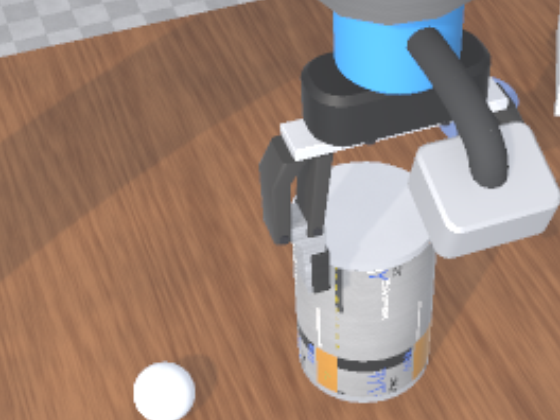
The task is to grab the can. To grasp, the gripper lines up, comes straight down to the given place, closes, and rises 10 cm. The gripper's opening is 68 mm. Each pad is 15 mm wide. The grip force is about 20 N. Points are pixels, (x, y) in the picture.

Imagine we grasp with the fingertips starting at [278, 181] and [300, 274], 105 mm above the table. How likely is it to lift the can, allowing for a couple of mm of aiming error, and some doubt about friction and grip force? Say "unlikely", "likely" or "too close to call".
unlikely
